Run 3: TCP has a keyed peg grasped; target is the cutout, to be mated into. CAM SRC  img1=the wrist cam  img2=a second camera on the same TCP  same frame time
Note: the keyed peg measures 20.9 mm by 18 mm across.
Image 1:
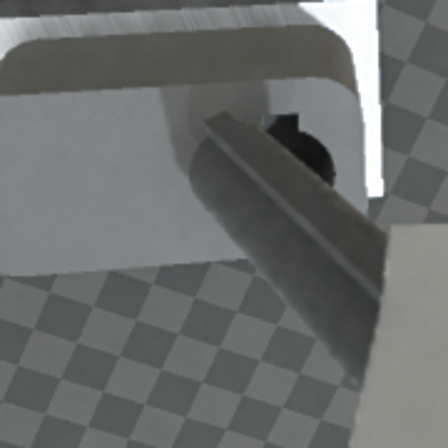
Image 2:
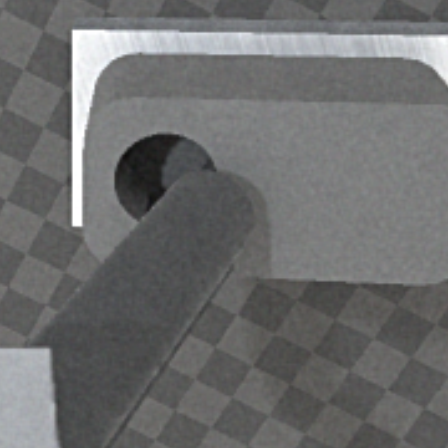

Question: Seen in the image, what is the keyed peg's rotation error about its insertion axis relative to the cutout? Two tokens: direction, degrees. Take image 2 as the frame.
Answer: anticlockwise 16

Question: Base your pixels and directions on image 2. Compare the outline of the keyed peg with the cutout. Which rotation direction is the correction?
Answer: Clockwise
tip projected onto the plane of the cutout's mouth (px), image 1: (236, 158)
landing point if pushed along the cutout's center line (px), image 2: (209, 203)
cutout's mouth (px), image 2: (165, 181)

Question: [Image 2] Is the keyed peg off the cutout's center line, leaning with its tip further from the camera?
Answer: no

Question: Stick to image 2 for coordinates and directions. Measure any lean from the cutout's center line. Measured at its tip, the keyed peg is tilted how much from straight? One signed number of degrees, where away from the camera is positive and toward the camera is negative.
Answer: -2°
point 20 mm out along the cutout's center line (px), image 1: (282, 225)
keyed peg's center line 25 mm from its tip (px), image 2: (162, 272)
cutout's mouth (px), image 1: (283, 176)

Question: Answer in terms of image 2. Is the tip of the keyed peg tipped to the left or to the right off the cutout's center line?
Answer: right

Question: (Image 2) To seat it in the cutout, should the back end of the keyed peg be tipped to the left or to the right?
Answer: right

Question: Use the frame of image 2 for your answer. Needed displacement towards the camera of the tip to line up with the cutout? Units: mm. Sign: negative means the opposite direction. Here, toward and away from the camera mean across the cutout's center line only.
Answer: 5

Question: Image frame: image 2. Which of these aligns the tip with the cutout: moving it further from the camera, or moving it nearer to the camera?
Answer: nearer
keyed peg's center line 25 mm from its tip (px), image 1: (282, 215)
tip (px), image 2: (209, 213)
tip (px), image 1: (235, 169)
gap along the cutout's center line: 5 mm

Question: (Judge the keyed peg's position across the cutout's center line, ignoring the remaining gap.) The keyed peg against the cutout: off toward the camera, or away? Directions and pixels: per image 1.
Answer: toward the camera

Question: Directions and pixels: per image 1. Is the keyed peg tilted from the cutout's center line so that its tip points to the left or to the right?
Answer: left

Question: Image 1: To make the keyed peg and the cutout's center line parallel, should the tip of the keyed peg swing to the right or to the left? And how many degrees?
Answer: right, 21°
